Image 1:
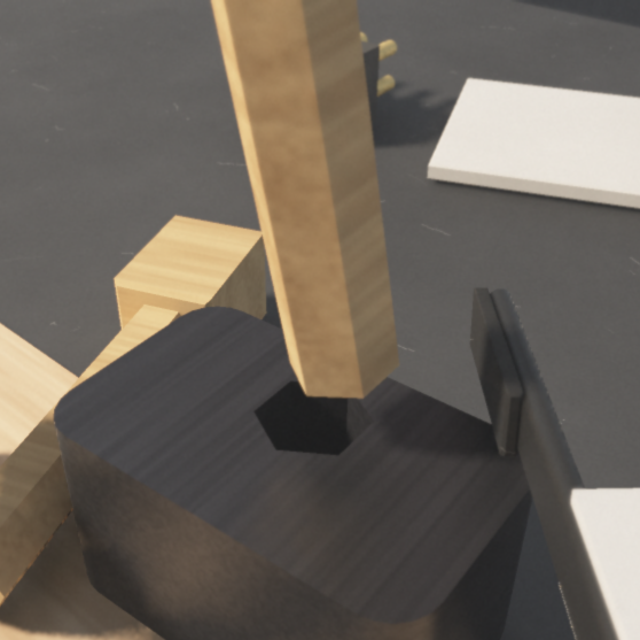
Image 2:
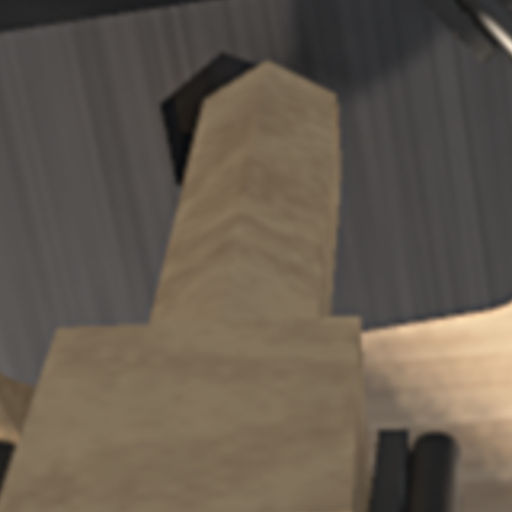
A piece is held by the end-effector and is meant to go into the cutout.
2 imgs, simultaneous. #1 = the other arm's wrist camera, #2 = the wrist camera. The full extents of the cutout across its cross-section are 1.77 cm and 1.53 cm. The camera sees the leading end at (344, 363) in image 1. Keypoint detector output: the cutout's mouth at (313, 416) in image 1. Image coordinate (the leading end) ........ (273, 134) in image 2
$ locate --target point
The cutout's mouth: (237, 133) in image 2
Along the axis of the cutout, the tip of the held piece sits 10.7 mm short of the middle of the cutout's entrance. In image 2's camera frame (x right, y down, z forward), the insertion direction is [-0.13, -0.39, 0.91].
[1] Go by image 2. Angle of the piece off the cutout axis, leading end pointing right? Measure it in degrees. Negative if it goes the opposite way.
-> 5
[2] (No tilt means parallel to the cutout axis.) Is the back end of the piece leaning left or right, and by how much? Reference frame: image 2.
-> Left, 5°
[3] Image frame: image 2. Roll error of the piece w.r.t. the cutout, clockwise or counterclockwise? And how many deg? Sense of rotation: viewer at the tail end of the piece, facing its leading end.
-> 6 degrees clockwise
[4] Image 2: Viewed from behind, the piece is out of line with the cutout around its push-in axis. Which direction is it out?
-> Clockwise
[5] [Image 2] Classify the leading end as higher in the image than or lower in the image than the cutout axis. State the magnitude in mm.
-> 2.0 mm higher
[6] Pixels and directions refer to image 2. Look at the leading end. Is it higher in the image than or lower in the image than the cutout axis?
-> Higher
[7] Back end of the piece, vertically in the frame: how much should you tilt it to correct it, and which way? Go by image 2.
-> 8°, up
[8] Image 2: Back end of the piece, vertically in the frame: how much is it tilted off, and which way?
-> 8°, down
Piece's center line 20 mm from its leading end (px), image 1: (323, 242)
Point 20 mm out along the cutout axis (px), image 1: (314, 302)
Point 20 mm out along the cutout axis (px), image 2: (238, 175)
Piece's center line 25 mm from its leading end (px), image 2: (258, 228)
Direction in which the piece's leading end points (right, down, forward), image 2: [-0.05, -0.52, 0.85]
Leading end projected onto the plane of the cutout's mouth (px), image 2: (271, 113)
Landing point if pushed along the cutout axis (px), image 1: (342, 421)
